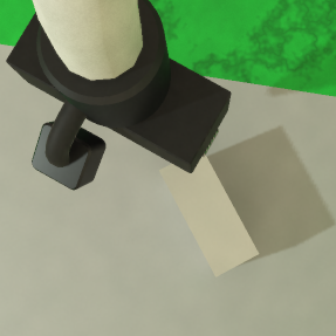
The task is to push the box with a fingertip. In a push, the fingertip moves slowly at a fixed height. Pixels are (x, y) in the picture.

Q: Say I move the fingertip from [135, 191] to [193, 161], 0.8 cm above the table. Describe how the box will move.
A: It slides, and turns clockwise by about 40° (seen from above).
